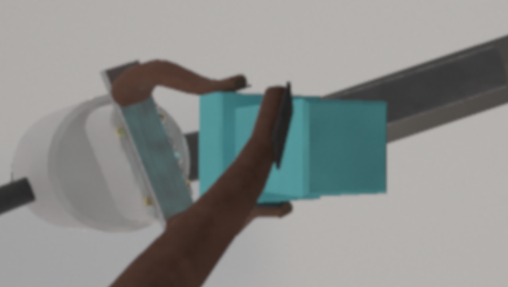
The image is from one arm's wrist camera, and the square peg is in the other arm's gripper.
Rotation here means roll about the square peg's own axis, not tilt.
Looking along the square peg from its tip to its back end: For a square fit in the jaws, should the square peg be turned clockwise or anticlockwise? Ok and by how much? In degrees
anticlockwise, 21.3°

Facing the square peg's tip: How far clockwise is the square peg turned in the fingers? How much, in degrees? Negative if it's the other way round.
21.3
